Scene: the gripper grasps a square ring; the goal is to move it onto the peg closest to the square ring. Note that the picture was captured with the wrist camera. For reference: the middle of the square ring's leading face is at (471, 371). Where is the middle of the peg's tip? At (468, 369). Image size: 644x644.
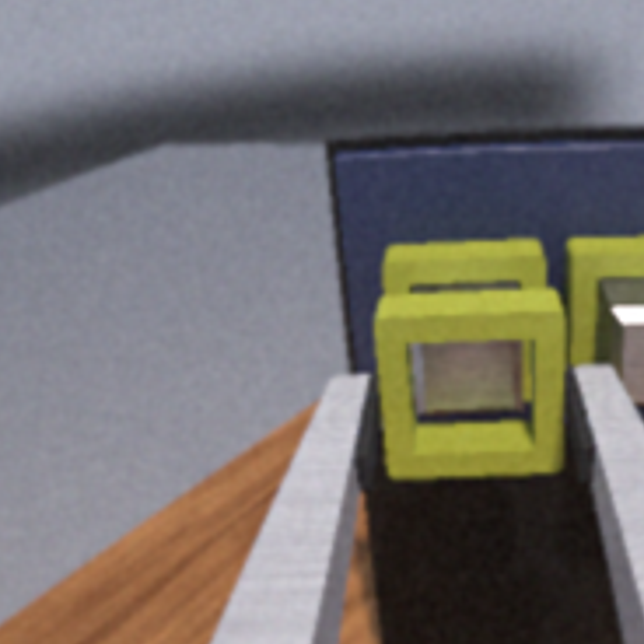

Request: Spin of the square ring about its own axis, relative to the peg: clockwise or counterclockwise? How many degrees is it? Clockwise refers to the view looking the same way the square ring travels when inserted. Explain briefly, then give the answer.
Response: Across its leading end, its midline runs from (385, 375) to (557, 368)
Matched to the peg, that would run from (385, 375) to (557, 368)
So it's rolled about 0°
Answer: 0°
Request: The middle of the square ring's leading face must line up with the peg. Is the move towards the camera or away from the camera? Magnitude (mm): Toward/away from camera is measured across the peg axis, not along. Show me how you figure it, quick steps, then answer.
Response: Leading end at (471, 371), peg at (468, 369)
Gap along the axis ≈ 0.2 mm
Pushed straight on, it lands at (471, 371)
Its miss has a component of 2.0 px away from the camera
Scale that way ≈ 4.84 px/mm
Offset = 2.0 / 4.84 = 0.4 mm
Answer: 0.4 mm towards
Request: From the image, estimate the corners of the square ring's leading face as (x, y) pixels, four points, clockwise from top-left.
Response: (378, 295), (558, 288), (556, 442), (392, 448)
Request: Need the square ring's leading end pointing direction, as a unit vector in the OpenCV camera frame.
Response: [0.04, -0.49, 0.87]
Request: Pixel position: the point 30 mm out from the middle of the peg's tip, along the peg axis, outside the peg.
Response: (471, 455)
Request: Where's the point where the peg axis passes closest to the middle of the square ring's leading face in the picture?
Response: (468, 370)
